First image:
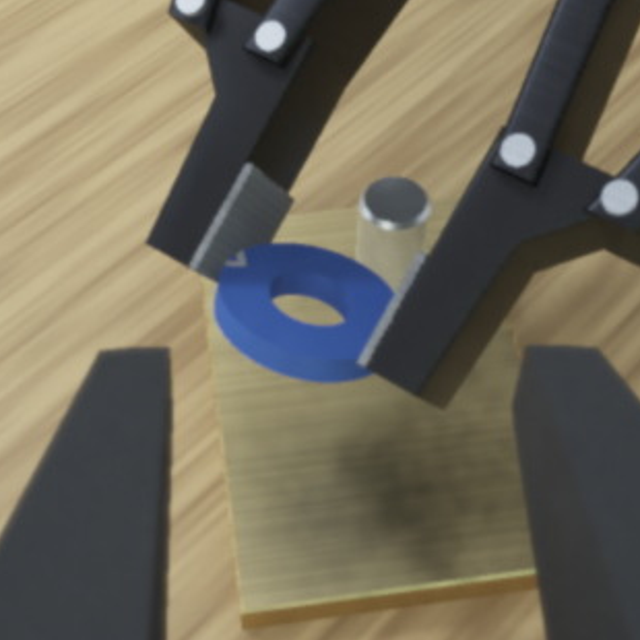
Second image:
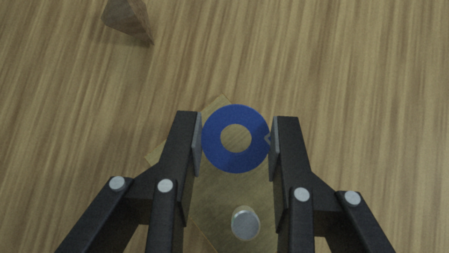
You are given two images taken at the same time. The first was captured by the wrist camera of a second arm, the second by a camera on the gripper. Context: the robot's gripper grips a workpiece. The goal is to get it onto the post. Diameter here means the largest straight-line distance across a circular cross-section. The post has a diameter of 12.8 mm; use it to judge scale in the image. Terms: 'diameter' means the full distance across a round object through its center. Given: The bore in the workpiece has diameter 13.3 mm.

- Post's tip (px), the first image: x=395, y=199
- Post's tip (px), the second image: x=245, y=225

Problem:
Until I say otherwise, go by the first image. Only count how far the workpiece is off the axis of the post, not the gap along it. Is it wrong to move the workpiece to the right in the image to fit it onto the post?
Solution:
No

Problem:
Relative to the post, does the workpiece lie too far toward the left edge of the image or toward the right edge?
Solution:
It lies too far toward the left edge.

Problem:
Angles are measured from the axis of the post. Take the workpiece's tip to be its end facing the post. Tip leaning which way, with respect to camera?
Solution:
Toward the camera.

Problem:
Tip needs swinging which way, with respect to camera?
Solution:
Away from the camera.

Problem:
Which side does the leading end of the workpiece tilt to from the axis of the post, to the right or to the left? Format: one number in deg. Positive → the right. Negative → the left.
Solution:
-12

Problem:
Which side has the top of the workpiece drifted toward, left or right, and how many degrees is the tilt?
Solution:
Right, 12°
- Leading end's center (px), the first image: x=304, y=321

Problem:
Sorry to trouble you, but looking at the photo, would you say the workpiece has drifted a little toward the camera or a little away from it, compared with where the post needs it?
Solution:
toward

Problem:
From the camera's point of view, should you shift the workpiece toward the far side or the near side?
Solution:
The far side
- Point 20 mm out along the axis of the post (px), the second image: x=247, y=234
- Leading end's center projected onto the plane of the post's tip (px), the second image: x=235, y=140
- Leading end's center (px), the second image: x=236, y=137
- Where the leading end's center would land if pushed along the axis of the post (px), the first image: x=305, y=357
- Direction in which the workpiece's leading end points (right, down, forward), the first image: [-0.22, 0.80, 0.56]
